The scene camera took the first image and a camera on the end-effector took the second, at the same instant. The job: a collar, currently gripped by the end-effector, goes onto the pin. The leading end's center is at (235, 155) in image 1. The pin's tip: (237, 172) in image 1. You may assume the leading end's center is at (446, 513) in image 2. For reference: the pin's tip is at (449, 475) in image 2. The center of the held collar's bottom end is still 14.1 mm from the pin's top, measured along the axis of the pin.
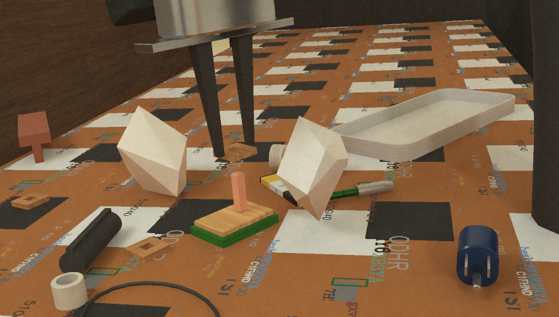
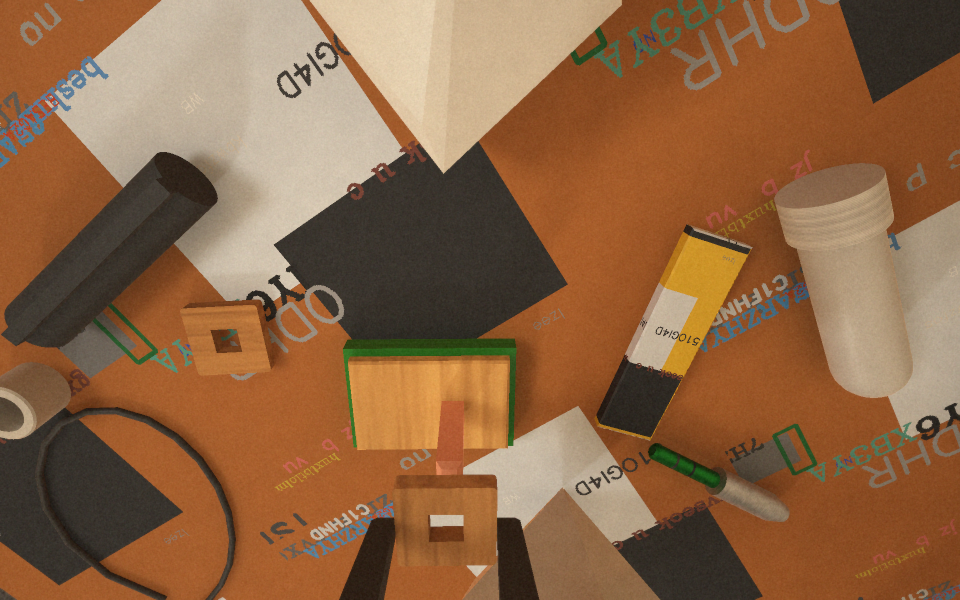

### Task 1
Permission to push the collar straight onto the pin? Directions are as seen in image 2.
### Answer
Yes. It's lined up and straight, so slide it straight on.
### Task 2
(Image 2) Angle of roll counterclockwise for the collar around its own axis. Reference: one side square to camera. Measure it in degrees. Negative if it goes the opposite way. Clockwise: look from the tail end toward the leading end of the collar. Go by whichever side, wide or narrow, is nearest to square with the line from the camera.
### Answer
4.0
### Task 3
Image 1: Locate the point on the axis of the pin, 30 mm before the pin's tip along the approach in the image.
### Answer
(233, 135)
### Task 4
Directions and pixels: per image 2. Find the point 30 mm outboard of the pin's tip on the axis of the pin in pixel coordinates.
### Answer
(444, 566)
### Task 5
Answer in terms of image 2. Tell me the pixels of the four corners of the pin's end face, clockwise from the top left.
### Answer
(441, 469), (456, 469), (457, 481), (441, 481)
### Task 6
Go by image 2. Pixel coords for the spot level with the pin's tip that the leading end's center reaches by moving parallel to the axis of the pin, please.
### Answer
(449, 475)
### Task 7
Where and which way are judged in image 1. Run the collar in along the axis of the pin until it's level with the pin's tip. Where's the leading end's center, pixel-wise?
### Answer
(237, 172)
